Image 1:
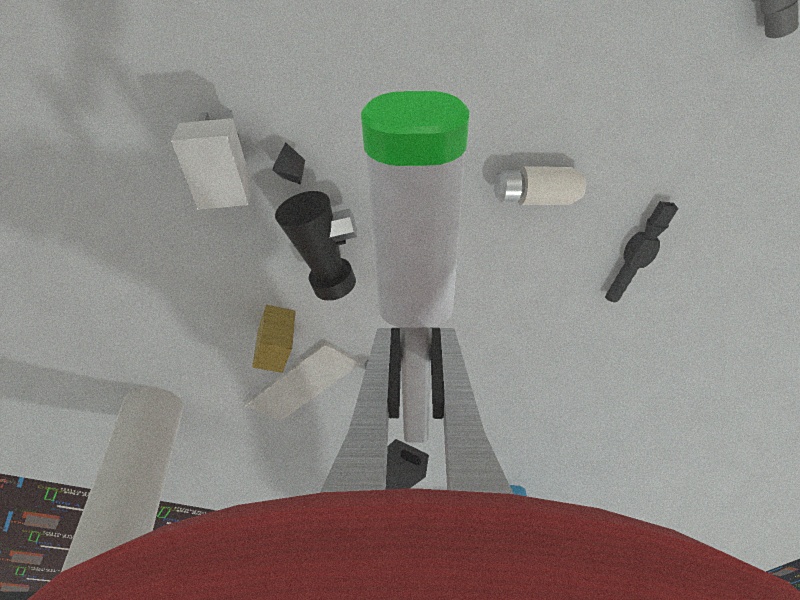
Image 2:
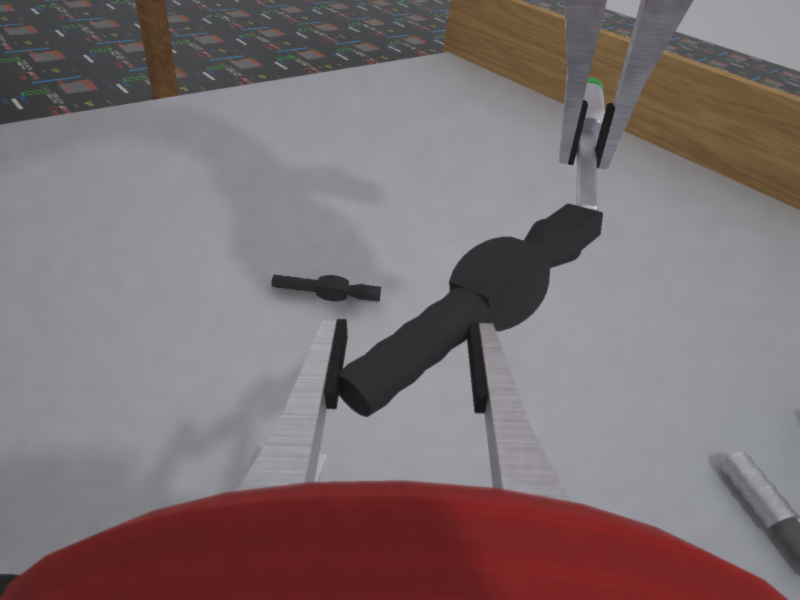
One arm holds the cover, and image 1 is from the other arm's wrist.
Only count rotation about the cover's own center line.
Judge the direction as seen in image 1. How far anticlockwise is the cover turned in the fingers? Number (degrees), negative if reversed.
-9

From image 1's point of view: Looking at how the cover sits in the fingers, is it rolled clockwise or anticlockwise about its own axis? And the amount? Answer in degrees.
clockwise, 9°

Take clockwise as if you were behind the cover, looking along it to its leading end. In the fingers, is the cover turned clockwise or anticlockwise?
anticlockwise
